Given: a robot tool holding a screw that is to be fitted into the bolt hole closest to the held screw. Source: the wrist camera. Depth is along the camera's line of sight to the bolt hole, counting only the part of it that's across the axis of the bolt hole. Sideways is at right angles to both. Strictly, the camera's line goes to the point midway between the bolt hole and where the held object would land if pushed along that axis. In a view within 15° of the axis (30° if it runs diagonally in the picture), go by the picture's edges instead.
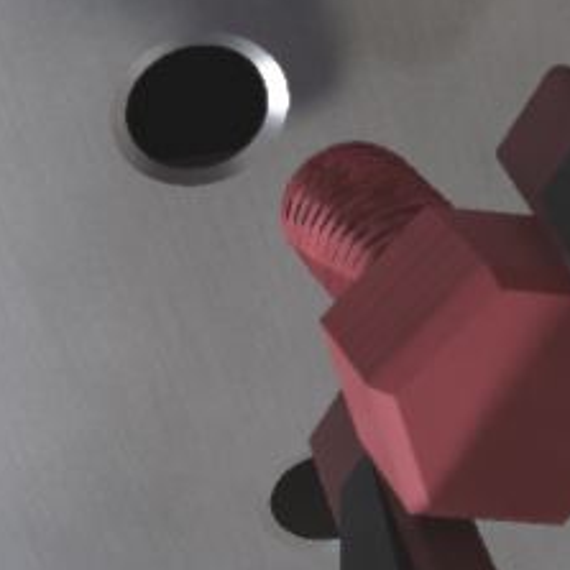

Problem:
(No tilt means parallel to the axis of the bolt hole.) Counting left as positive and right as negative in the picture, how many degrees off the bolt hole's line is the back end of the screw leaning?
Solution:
-8°
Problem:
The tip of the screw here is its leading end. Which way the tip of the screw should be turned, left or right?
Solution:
It should be turned to the right.
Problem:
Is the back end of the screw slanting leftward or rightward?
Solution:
It slants rightward.
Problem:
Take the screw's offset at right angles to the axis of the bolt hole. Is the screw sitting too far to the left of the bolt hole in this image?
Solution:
No
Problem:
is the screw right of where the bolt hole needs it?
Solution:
yes
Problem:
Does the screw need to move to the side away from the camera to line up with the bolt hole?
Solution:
No
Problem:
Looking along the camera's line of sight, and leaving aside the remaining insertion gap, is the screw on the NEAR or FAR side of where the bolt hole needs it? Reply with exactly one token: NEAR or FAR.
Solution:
FAR
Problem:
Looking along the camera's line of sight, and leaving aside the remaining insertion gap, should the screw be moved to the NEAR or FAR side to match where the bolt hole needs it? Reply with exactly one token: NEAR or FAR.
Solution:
NEAR
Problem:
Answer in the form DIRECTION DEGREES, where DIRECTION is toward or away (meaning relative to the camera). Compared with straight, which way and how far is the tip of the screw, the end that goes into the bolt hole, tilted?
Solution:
away 8
